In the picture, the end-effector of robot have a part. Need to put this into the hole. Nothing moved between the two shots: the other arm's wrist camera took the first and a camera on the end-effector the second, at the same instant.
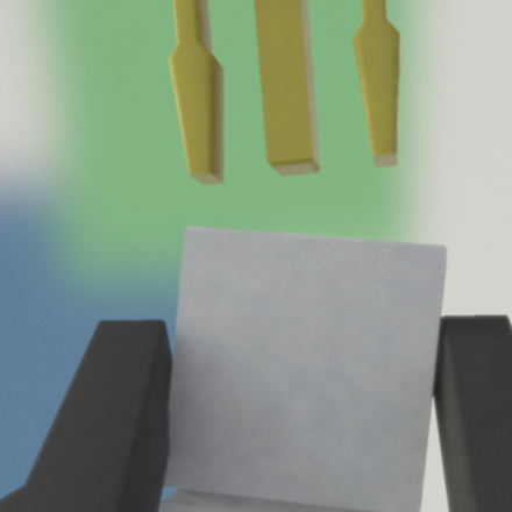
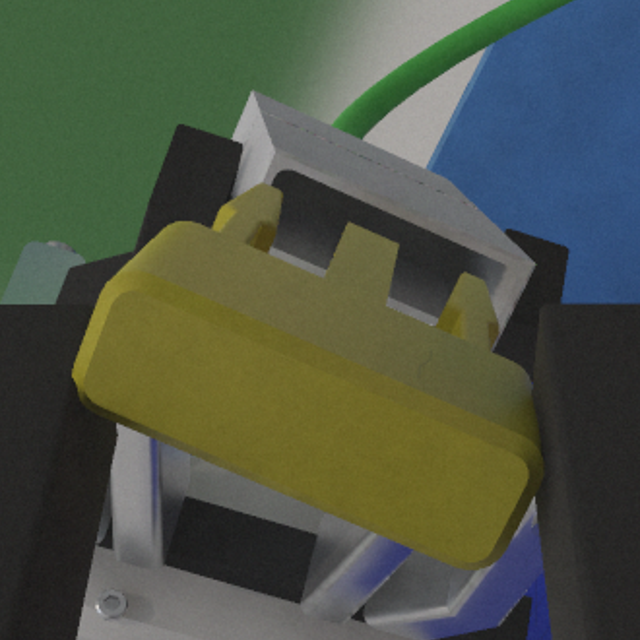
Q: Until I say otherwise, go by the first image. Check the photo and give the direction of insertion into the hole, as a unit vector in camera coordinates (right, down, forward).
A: [-0.10, 0.99, 0.05]

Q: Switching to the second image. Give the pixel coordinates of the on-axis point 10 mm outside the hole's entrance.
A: [400, 277]

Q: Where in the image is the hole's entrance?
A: [386, 254]

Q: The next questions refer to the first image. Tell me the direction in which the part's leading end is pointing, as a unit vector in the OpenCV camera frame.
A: [0.08, 0.99, 0.10]

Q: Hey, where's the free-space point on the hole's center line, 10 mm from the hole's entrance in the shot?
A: [328, 153]

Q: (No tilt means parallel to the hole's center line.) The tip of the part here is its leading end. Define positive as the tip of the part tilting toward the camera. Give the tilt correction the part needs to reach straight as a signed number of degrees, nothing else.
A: 2.6

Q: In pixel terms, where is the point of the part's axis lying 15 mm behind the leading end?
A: [284, 31]

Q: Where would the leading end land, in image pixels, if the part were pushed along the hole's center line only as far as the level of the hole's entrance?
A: [288, 239]

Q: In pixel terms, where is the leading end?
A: [295, 170]

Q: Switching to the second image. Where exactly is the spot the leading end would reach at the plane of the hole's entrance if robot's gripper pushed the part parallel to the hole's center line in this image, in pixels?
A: [350, 247]

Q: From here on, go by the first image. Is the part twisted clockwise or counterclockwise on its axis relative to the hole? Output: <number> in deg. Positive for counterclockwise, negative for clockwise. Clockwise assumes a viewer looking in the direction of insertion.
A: 1.5

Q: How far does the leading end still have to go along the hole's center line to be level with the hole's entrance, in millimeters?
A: 8 mm

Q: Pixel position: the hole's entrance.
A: [320, 242]

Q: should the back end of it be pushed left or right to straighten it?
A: right

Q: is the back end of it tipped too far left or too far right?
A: left

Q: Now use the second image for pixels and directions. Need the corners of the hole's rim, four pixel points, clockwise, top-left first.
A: [280, 164], [520, 271], [486, 339], [248, 236]

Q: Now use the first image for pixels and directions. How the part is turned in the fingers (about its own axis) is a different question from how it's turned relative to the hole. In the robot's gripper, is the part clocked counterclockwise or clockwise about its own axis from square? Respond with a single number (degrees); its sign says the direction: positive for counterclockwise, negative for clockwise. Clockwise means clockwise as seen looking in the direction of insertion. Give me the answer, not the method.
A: -23.6

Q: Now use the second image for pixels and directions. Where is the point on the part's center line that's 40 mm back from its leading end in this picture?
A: [315, 400]

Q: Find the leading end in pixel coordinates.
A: [359, 265]
